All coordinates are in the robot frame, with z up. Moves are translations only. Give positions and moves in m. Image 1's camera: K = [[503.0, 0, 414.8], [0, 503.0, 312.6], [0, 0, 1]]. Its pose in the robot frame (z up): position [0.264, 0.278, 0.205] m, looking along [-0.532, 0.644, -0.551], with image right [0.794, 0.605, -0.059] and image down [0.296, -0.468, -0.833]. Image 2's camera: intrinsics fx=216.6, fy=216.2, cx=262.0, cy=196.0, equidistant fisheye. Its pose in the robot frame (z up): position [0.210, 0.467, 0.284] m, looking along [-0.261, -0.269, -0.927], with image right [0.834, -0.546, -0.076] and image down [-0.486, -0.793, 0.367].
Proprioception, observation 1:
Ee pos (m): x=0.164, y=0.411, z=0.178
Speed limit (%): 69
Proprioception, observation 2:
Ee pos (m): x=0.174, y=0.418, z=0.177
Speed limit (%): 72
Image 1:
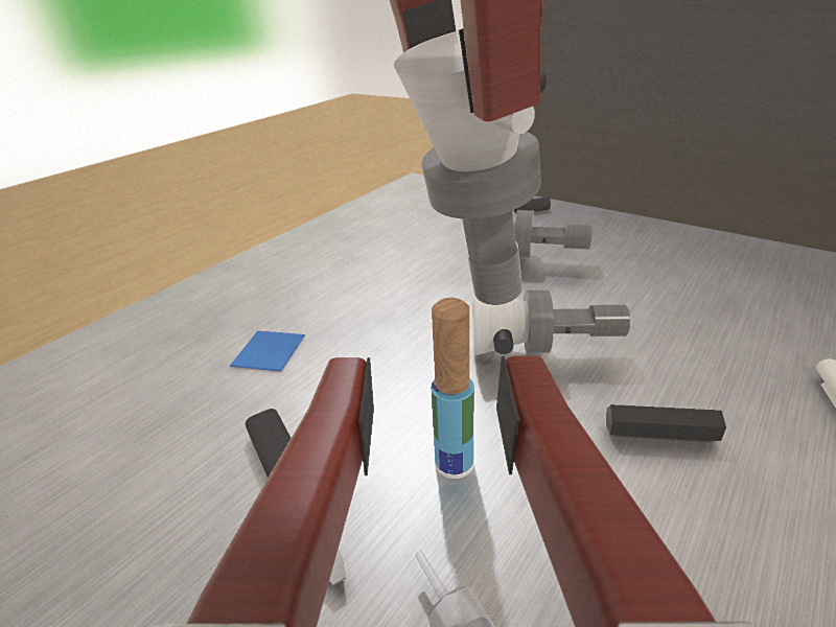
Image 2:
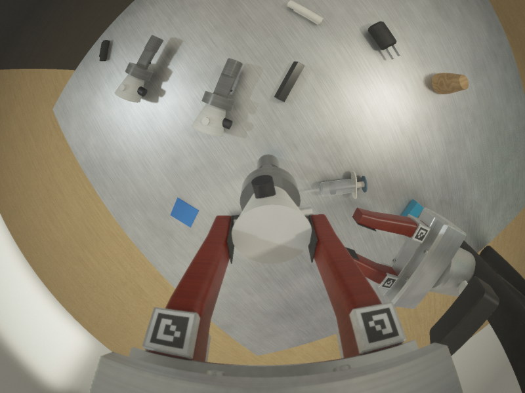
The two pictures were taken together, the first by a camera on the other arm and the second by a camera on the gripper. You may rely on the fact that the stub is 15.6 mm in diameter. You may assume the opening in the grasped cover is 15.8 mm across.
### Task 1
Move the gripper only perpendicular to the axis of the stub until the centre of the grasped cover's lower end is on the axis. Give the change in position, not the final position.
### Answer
x=-0.012, y=-0.017, z=0.000
